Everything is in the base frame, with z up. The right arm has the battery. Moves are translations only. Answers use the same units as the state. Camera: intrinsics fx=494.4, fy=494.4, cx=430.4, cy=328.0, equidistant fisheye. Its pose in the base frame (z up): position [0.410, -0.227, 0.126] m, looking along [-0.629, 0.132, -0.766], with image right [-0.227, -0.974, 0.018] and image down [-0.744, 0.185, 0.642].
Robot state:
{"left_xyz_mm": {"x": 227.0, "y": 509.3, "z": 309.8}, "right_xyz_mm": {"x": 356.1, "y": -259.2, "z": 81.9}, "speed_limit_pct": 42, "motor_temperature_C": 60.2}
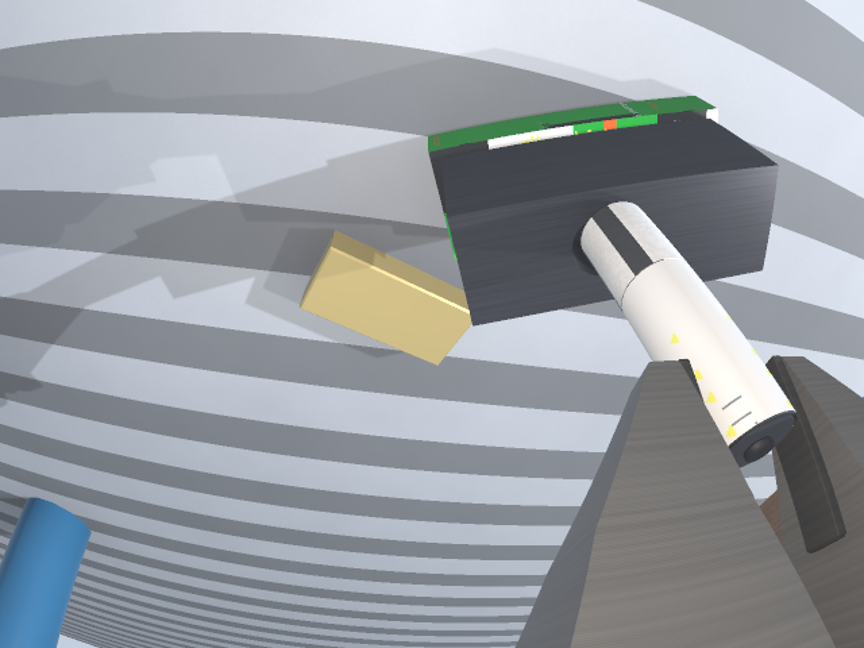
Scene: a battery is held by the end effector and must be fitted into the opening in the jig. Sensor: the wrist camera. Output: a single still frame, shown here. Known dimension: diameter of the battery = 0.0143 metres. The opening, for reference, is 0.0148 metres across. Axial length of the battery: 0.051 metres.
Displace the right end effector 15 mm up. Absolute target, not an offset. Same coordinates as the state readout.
{"x": 356.1, "y": -259.2, "z": 96.9}
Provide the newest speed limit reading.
42%
